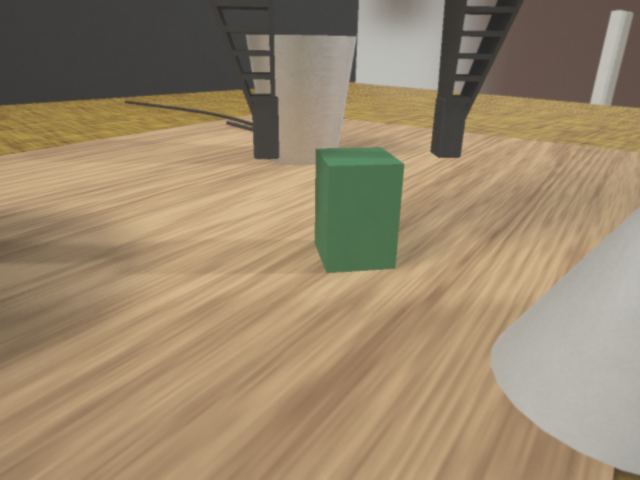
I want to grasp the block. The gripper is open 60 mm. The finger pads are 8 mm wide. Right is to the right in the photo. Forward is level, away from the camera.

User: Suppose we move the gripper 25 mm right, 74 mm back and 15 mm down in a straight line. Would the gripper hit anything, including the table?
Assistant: Yes.
